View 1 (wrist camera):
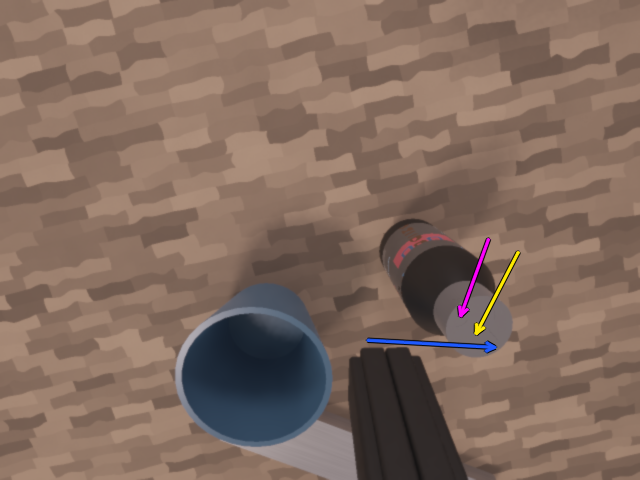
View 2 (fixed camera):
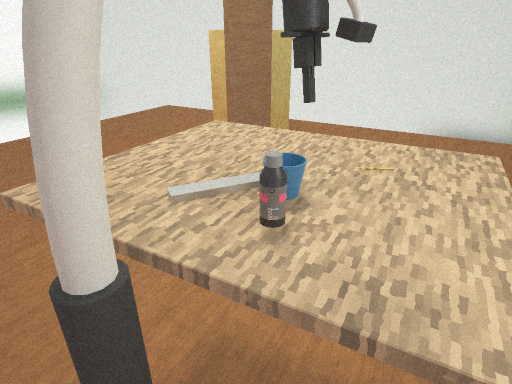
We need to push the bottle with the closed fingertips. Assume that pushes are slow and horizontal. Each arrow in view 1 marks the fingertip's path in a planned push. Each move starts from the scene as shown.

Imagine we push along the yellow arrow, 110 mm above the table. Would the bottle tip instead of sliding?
Yes.

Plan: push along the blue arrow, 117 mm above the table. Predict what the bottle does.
It starts to tip over.
